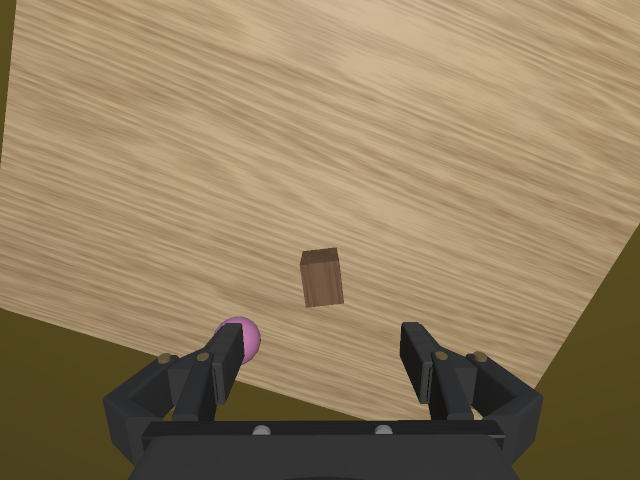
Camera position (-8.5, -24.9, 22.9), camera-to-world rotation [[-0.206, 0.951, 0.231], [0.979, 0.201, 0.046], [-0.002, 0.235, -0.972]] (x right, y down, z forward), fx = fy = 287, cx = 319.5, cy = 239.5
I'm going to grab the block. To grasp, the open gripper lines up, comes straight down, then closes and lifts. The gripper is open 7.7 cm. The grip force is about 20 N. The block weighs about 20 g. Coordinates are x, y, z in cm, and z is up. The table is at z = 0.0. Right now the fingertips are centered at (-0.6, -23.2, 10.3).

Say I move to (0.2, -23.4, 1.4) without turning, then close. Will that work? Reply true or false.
true

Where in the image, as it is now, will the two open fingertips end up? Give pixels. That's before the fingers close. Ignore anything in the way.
(268, 283) and (365, 283)

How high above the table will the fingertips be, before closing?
1.4 cm
